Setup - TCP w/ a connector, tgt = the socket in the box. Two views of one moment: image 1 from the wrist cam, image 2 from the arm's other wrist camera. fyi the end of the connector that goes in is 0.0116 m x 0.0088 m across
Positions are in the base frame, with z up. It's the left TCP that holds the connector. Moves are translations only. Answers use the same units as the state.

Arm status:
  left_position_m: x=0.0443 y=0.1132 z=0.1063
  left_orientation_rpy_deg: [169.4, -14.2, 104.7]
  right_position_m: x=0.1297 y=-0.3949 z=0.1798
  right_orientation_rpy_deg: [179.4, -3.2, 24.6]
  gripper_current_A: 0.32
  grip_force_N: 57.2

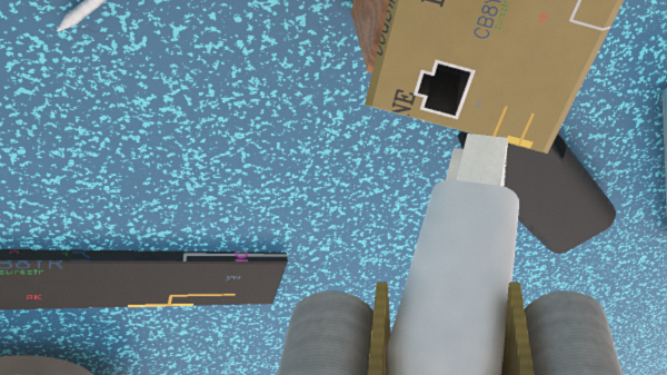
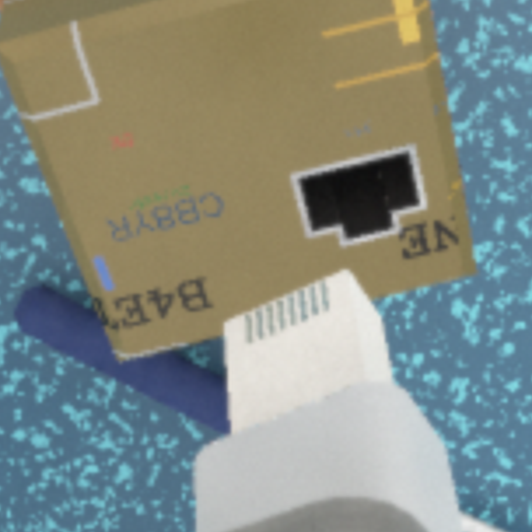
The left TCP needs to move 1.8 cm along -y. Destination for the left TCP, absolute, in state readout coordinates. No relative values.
x=0.0443 y=0.0952 z=0.1063
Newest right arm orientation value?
[179.4, -3.2, 24.6]
